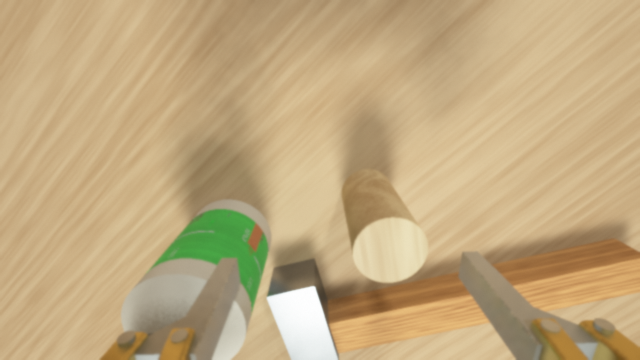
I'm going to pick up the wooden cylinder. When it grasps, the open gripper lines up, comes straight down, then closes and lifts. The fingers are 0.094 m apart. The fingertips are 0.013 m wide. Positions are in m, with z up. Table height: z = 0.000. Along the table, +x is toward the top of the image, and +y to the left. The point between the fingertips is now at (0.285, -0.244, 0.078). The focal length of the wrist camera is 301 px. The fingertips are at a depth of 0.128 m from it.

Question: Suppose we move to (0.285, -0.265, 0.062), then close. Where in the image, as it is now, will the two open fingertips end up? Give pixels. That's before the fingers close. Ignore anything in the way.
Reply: (290, 248) and (488, 243)

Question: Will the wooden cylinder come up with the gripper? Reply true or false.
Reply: true

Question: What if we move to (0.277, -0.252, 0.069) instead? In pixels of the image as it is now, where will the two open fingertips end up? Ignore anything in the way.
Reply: (261, 273) and (465, 268)

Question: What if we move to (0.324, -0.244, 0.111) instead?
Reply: (196, 227) and (535, 217)
